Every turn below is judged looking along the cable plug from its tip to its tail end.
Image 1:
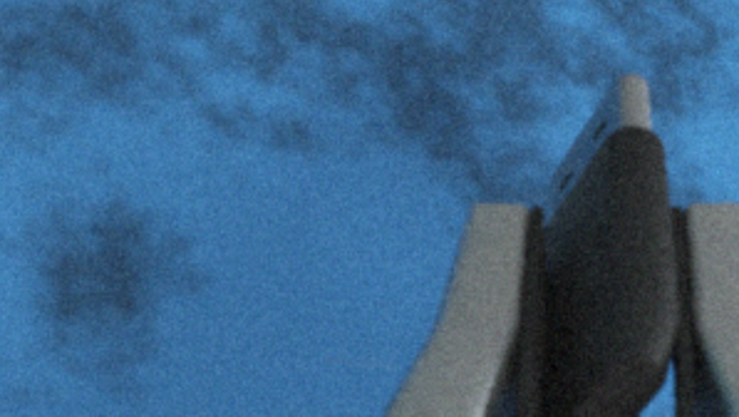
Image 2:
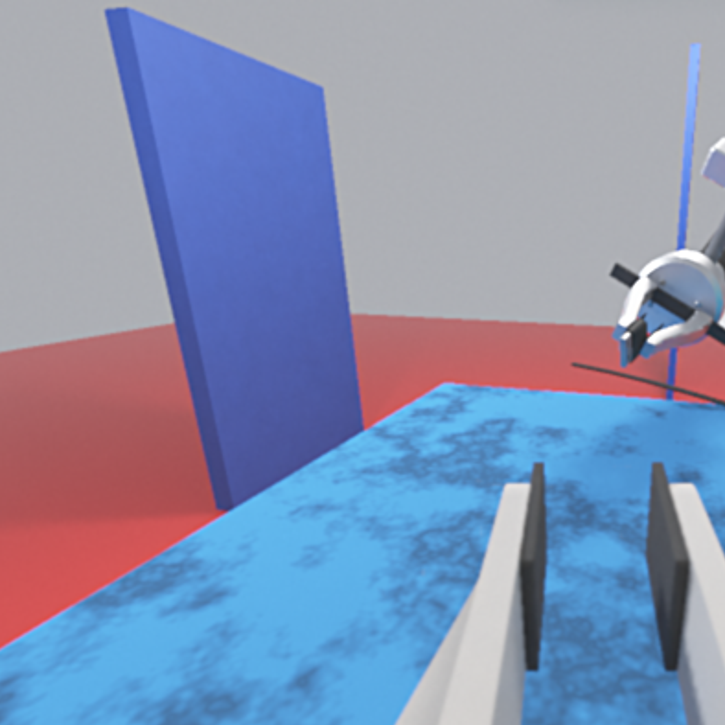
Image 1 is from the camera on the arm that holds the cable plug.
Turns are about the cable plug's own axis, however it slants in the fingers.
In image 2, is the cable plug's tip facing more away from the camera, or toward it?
toward
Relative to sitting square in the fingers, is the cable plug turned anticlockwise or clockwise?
anticlockwise
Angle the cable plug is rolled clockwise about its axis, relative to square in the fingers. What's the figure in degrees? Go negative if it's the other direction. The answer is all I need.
-28
